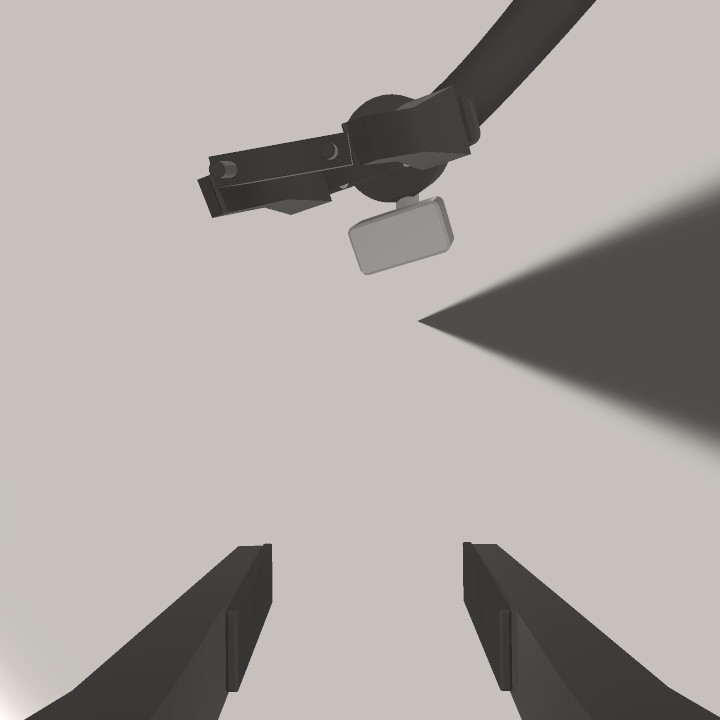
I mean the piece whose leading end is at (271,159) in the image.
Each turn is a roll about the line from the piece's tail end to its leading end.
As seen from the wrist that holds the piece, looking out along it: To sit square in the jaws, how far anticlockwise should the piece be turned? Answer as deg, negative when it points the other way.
-9
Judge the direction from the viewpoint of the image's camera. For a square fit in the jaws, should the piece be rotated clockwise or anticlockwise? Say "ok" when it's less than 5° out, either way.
Anticlockwise
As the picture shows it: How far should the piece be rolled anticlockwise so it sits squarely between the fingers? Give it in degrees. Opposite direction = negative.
9
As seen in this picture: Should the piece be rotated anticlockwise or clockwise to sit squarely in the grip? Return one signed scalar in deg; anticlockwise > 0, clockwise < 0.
9
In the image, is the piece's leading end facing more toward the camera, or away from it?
Toward
